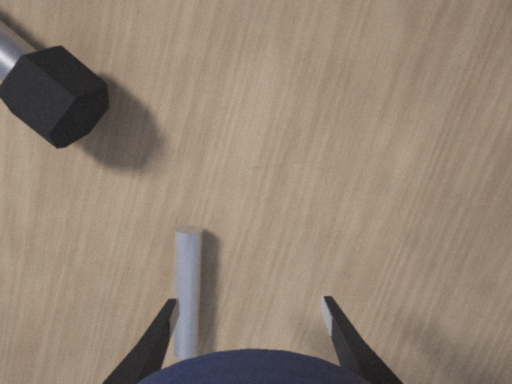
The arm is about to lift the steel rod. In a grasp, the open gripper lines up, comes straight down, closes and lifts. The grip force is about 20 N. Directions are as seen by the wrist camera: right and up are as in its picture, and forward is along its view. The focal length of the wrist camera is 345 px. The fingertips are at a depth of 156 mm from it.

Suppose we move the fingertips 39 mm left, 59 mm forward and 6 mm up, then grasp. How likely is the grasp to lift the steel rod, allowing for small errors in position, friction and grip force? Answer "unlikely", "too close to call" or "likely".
too close to call

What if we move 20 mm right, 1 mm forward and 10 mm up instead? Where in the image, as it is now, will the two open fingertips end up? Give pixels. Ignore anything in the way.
(224, 283) and (364, 281)

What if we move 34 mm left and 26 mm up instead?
(102, 248) and (245, 247)

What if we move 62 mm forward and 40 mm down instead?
(201, 336) and (302, 334)

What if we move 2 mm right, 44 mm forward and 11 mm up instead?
(199, 261) and (309, 260)
